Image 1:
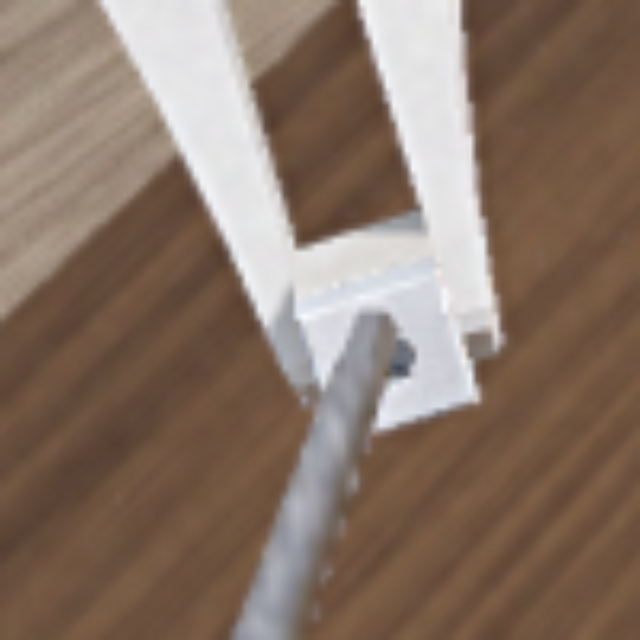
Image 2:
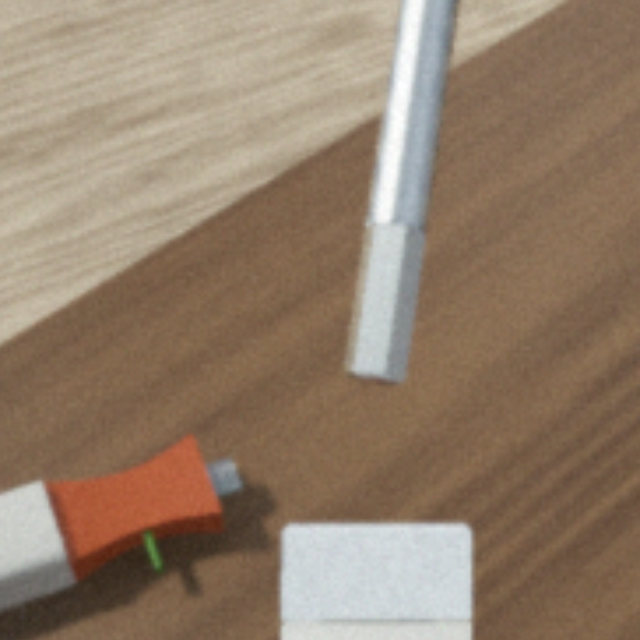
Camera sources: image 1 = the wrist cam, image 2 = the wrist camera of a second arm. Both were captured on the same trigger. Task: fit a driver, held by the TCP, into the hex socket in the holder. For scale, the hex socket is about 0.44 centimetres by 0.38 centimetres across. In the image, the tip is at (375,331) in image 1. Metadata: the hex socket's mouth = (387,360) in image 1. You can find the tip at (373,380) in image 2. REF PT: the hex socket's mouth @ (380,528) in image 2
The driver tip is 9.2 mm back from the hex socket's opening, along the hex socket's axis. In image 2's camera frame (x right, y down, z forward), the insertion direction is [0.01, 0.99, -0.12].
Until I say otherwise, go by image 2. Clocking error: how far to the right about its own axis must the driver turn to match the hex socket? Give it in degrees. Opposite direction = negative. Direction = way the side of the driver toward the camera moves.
8
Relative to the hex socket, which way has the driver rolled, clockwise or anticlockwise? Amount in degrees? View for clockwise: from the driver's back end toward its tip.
clockwise, 8°
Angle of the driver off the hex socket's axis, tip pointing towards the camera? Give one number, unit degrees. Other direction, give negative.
0
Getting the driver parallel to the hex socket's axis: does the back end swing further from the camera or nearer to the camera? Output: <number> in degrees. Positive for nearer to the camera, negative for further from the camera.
0
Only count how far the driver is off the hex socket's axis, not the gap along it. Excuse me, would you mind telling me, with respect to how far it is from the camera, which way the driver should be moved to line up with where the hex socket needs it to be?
Farther from the camera
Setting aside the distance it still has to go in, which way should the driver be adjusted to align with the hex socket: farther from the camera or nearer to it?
Farther
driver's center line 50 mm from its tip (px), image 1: (285,595)
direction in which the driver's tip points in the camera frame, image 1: [0.14, -0.39, 0.91]
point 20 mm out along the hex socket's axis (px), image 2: (380,235)
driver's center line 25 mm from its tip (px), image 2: (428,11)
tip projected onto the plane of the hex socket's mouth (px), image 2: (373,525)
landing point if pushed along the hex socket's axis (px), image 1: (371,301)
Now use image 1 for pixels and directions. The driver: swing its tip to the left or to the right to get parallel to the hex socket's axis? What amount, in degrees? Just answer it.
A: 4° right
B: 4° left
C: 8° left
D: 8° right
C
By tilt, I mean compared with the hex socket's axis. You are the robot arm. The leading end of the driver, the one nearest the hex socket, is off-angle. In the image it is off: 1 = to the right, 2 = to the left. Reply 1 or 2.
1
